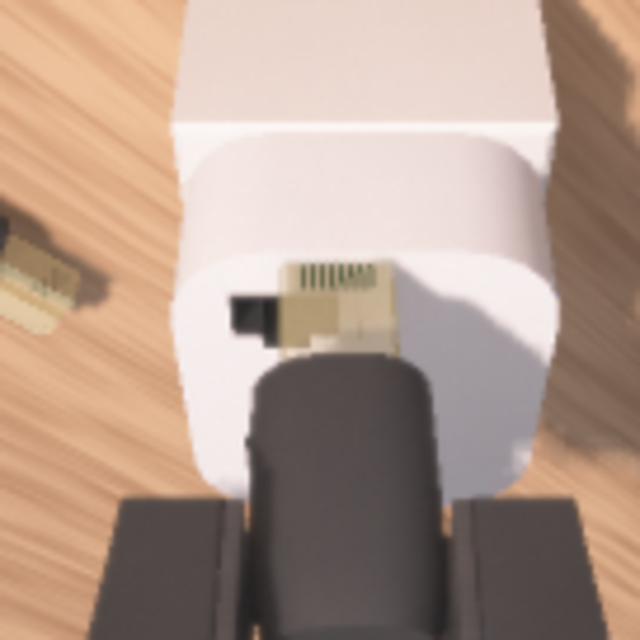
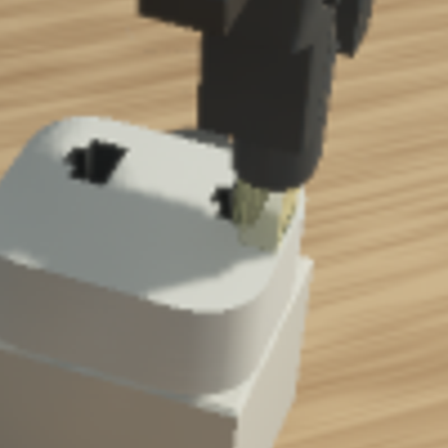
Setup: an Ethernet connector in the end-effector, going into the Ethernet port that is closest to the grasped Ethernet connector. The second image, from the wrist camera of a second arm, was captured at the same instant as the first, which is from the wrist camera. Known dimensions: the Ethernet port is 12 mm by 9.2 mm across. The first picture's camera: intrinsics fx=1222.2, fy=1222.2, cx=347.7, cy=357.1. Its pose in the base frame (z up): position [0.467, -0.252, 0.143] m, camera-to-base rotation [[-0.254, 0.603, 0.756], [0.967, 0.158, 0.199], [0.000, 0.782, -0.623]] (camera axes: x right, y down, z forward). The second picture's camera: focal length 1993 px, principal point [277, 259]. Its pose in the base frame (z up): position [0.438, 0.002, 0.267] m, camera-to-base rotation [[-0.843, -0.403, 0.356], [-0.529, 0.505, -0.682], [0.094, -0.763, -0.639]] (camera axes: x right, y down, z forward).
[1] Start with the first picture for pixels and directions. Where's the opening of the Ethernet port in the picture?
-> [284, 315]
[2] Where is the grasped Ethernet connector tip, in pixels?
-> [336, 282]
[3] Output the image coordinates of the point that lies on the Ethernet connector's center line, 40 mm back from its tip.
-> [350, 624]
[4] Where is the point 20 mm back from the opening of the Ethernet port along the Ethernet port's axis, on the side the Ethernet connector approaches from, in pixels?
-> [278, 467]
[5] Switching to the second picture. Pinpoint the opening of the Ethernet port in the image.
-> [244, 201]
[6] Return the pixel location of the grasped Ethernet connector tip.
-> [267, 228]
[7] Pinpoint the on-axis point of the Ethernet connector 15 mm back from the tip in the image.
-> [276, 159]
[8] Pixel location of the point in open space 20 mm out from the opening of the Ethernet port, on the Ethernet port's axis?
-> [254, 106]
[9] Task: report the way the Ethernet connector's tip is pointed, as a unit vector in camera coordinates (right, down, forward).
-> [-0.10, 0.74, 0.67]
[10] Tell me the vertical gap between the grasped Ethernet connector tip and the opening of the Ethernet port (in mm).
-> 0.4 mm
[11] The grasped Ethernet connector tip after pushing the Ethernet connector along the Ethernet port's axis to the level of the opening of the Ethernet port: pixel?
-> [267, 230]
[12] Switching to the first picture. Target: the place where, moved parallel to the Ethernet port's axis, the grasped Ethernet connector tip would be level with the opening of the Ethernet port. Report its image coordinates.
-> [336, 279]
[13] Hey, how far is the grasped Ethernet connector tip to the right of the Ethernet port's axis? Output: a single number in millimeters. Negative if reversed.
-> 5.6
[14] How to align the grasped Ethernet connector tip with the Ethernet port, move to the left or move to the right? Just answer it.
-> left
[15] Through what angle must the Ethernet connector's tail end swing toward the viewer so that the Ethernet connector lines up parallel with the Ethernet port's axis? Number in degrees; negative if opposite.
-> -1
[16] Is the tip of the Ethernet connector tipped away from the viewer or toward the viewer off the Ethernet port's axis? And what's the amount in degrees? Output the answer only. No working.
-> away, 1°
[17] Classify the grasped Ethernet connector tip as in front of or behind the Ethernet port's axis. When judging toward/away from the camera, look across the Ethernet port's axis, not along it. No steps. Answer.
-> in front
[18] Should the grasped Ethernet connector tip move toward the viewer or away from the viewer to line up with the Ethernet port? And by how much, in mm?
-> away, 6.2 mm
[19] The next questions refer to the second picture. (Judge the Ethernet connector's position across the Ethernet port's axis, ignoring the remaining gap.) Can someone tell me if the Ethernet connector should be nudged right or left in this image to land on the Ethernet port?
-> It should be nudged left.
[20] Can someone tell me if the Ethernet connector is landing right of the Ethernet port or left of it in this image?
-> It's landing right of it.
